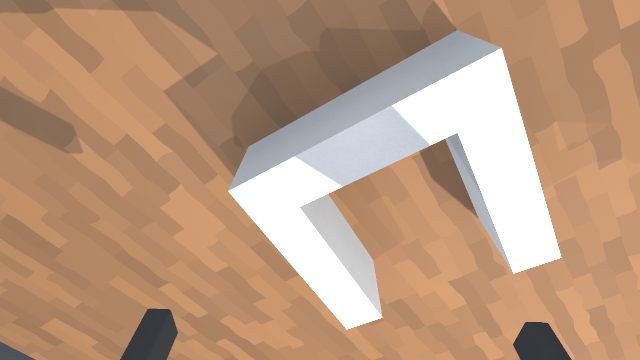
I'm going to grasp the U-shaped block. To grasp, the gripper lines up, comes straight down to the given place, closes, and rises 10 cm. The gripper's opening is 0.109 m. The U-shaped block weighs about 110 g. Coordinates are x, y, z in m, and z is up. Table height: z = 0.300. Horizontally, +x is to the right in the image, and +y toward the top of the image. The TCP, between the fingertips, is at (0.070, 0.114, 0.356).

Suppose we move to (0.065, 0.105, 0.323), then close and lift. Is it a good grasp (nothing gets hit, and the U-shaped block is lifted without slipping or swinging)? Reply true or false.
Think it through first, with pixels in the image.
Open fingertips: (198, 264) and (458, 273)
Their height above the table: 0.023 m
Way in: clear.
The fingers overlap it by 0.010 m from their tips.
Width at the pads: 0.025 m
Once gripped, the pads press on it head-on.
Weight: about 110 g
Center of mass: (386, 183), 0.042 m horizontally from the middle of where it's gripped
The pads can hold that.
Answer: true
